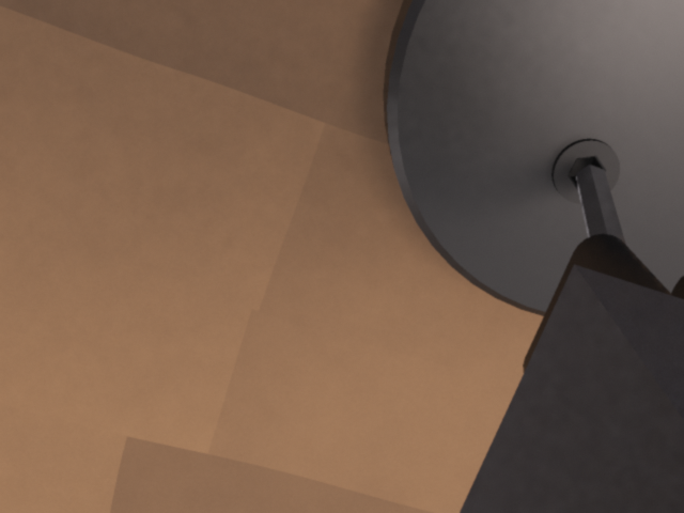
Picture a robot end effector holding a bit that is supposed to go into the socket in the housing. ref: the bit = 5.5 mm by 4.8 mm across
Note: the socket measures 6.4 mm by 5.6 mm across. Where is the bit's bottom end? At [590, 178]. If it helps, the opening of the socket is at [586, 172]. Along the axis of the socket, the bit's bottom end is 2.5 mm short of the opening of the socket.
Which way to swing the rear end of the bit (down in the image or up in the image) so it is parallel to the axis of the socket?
Up

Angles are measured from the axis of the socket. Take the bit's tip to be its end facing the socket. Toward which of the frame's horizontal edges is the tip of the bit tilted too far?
Toward the top edge

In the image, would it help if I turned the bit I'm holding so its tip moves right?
No

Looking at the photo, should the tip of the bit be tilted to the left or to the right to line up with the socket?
To the left.

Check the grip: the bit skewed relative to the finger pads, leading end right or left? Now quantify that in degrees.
Right, 6°

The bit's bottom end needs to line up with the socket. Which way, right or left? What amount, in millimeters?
Right, 0.1 mm
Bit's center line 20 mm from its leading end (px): [603, 228]
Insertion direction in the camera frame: [-0.02, -0.41, 0.91]
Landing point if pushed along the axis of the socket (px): [586, 173]
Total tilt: 12°
